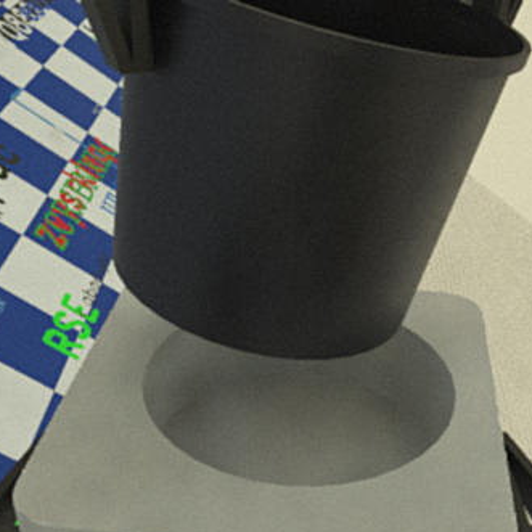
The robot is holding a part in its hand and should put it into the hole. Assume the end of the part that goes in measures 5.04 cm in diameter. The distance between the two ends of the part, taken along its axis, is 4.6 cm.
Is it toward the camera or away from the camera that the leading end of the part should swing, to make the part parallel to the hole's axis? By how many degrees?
Away, 1 degree
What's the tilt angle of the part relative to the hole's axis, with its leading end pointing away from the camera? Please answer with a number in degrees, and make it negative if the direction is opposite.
-1
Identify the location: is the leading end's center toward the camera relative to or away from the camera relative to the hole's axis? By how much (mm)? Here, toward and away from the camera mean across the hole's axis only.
Away, 9 mm
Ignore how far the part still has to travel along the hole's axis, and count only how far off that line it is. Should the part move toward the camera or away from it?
toward
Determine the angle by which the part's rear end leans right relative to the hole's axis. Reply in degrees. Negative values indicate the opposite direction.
11
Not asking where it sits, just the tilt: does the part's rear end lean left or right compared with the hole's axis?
Right
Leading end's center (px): (262, 271)
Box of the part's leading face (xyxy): [113, 203, 403, 360]
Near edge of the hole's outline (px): (299, 486)
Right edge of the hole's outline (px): (453, 382)
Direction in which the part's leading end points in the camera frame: [-0.23, 0.78, 0.57]
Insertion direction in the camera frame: [-0.04, 0.80, 0.60]
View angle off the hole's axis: 54 degrees
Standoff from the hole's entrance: 15 mm
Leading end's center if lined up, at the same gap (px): (303, 301)
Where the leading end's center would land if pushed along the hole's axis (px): (261, 346)
